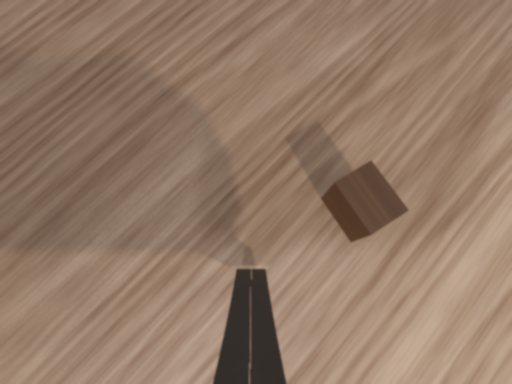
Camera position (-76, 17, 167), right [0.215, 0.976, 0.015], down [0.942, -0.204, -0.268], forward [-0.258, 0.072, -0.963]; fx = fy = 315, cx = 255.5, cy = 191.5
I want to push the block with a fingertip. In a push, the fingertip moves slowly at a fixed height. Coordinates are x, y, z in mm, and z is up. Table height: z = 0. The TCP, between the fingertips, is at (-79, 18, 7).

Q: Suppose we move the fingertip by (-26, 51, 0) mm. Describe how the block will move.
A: It slides, and turns clockwise by about 25° (seen from above).

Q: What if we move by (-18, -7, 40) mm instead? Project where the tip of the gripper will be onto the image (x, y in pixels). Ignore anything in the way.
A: (222, 228)

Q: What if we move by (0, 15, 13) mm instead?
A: (282, 265)

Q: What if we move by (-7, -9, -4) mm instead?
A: (230, 263)
